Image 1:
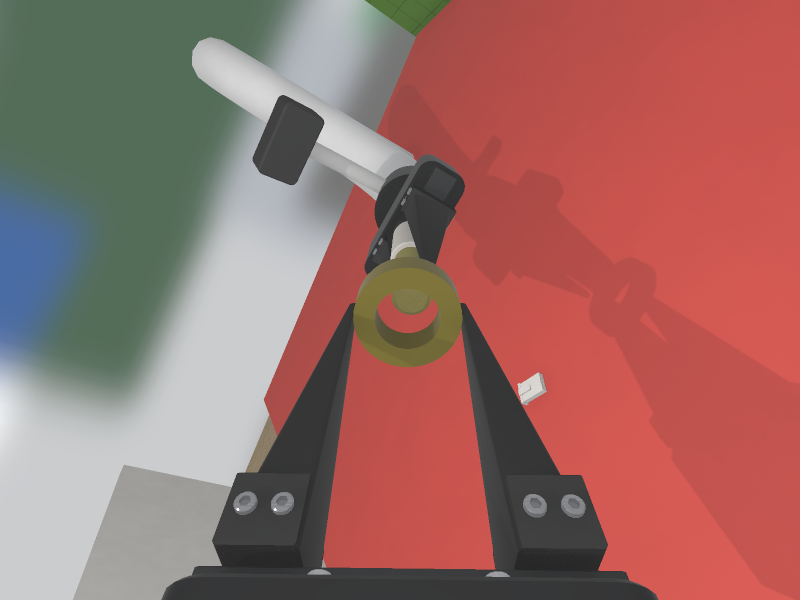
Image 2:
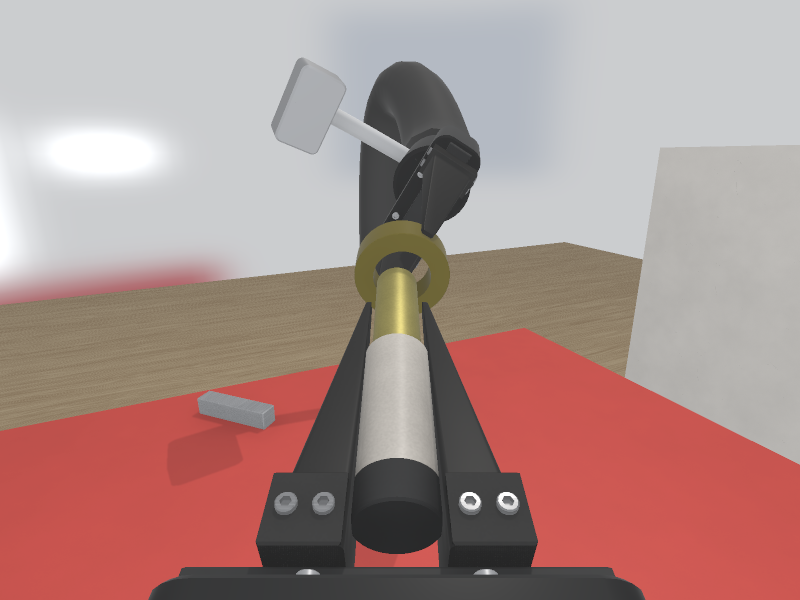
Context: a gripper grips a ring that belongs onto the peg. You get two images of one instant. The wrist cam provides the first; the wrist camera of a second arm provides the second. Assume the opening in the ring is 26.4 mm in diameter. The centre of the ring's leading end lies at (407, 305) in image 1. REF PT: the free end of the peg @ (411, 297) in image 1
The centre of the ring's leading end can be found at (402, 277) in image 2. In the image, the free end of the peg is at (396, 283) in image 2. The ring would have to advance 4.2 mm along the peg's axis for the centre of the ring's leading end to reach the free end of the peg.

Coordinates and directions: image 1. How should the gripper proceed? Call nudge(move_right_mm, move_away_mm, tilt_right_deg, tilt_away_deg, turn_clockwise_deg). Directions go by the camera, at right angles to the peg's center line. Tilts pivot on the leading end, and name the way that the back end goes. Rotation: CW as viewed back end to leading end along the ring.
nudge(1.7, -1.8, 0, 0, 0)

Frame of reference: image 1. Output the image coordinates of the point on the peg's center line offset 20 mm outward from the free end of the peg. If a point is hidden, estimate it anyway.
(411, 316)

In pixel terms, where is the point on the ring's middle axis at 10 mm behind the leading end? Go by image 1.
(407, 315)

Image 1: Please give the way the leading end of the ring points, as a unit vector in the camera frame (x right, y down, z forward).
[0.02, -0.38, 0.93]

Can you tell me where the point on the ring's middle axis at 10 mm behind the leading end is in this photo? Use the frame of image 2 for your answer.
(401, 267)

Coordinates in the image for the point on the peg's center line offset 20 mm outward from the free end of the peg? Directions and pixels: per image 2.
(396, 262)

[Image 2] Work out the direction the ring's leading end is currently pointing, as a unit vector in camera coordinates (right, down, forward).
[0.00, 0.53, -0.85]

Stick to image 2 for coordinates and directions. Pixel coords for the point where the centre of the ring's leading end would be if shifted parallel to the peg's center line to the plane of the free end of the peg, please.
(402, 282)

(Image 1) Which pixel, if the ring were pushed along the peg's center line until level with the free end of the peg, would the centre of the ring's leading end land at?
(407, 301)
